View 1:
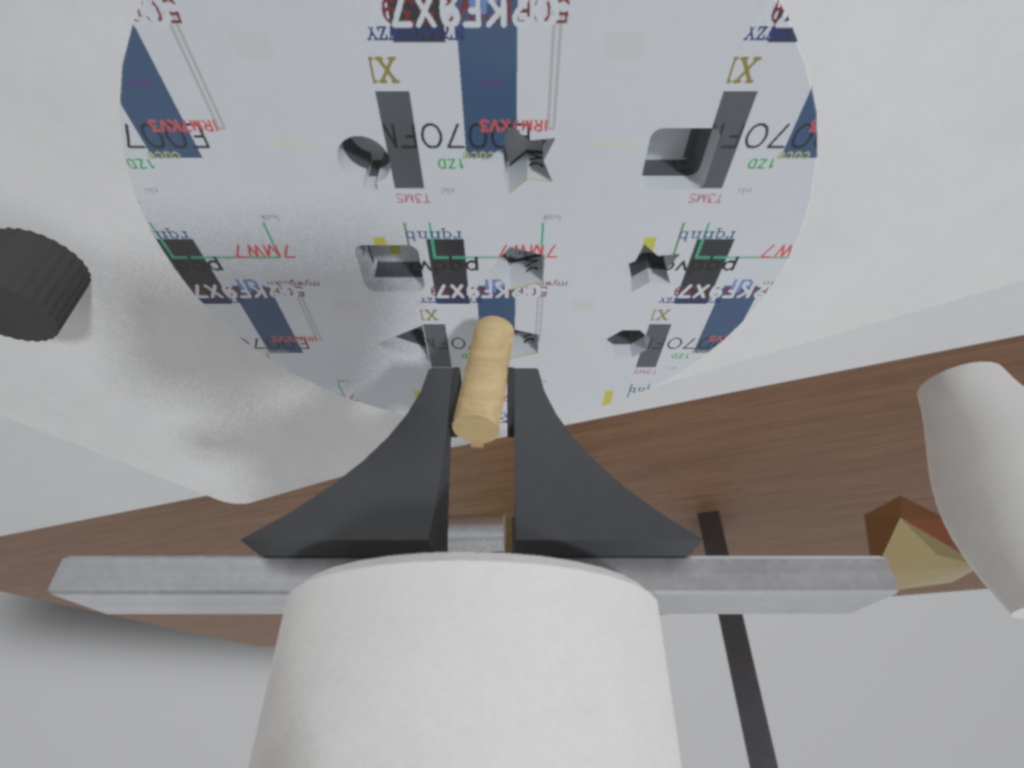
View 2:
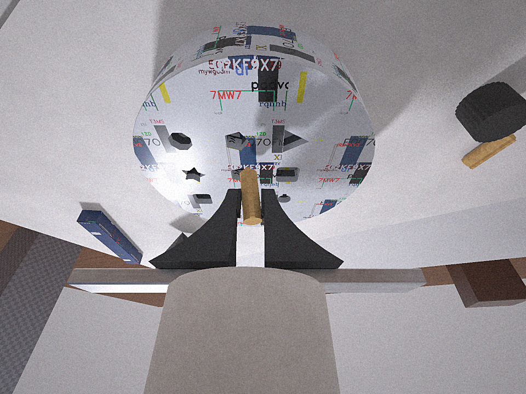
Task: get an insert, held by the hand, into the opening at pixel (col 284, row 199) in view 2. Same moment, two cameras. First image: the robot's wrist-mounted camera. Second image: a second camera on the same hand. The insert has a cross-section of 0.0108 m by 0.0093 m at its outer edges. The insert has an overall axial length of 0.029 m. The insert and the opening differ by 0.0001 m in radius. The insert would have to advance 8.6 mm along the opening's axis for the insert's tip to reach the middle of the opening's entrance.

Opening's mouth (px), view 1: (364, 160)
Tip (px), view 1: (494, 331)
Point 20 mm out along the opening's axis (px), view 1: (344, 232)
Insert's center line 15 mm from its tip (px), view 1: (485, 379)
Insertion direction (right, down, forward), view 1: [0.00, -0.82, 0.57]
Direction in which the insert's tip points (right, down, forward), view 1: [0.11, -0.75, 0.65]
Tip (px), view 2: (248, 173)
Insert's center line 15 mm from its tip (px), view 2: (250, 197)
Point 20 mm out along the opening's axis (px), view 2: (285, 224)
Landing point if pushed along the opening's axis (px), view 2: (248, 162)
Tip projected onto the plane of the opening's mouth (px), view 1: (494, 304)
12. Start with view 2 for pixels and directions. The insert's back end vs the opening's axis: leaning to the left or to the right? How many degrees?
6° right
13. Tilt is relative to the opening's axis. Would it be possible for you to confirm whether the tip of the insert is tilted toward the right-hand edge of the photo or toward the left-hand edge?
It is tilted toward the left-hand edge.
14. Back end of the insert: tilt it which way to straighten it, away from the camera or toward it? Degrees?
Toward the camera, 6°
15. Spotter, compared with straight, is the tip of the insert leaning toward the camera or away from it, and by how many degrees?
Toward the camera, 6°
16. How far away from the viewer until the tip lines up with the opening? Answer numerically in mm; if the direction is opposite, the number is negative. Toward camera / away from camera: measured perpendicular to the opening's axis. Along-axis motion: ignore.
38.4
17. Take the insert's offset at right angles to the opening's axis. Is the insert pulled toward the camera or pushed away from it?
pulled
